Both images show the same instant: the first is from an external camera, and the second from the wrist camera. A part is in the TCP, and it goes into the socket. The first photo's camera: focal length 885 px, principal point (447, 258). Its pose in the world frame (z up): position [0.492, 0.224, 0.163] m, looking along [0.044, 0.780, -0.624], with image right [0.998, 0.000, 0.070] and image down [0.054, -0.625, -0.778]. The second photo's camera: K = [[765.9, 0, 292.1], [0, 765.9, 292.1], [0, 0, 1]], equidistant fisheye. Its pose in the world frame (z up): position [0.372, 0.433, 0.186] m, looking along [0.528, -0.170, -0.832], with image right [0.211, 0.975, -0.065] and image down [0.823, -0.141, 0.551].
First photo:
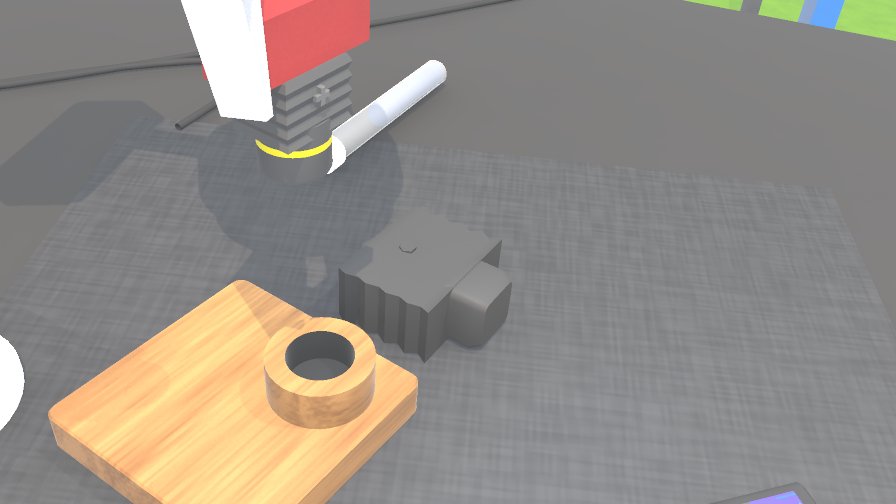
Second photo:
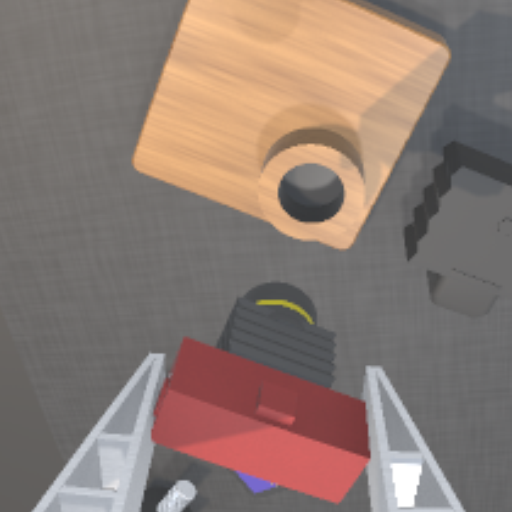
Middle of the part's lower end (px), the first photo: (295, 164)
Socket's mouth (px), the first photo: (320, 355)
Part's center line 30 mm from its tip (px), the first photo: (290, 46)
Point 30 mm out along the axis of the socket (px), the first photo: (317, 274)
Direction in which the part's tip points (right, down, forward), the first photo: [-0.07, 0.78, 0.62]
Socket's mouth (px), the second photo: (311, 193)
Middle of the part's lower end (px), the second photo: (277, 313)
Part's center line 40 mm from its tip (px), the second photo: (259, 441)
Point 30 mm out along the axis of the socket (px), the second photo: (306, 244)
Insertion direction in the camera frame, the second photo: [0.07, -0.55, 0.83]
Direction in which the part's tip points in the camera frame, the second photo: [0.07, -0.55, 0.83]
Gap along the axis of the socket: 67 mm
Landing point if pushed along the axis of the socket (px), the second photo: (296, 183)
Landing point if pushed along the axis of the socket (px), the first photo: (304, 363)
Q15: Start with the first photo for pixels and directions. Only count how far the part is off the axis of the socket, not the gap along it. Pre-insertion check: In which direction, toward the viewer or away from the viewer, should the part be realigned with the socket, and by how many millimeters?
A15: Away from the viewer, 3 mm
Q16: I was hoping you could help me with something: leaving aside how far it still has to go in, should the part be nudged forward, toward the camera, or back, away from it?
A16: back
